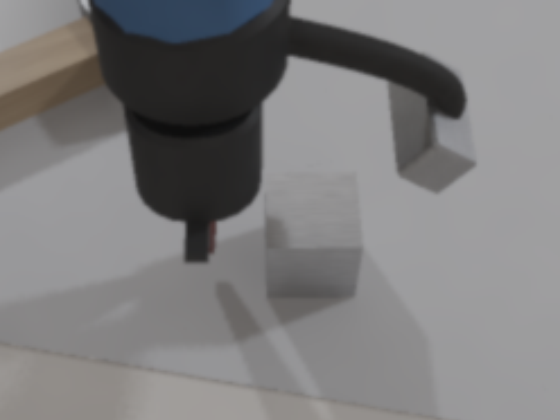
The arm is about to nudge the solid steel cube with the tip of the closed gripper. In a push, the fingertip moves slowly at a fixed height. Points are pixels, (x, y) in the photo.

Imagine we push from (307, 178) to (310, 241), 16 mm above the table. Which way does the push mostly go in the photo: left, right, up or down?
down

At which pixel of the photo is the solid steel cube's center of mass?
(310, 236)

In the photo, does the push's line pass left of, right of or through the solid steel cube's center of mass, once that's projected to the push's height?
Through it

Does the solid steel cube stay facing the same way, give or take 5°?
Yes.
